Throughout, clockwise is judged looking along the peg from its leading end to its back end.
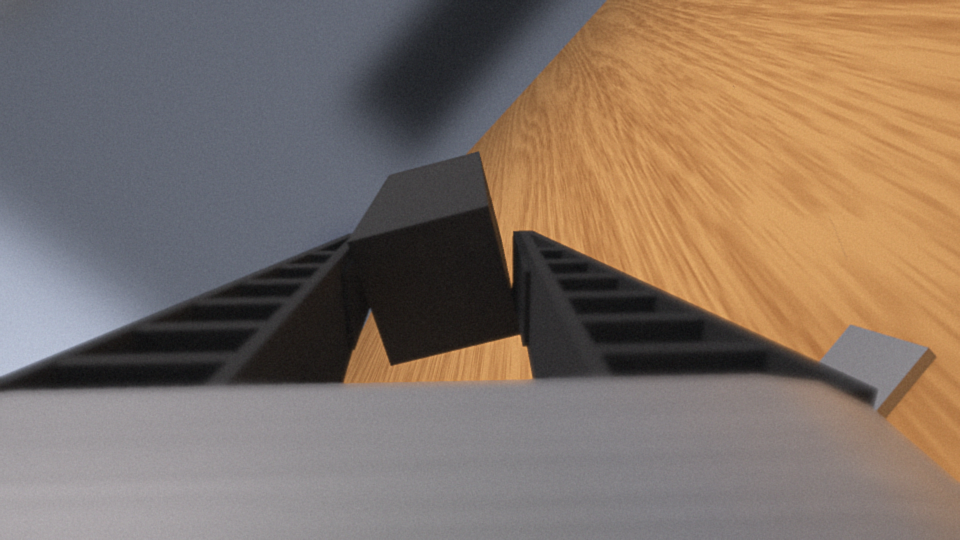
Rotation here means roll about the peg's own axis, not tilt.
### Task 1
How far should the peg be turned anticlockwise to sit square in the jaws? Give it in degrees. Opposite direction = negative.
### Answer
14
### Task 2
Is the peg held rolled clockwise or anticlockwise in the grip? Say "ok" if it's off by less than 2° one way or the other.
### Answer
clockwise
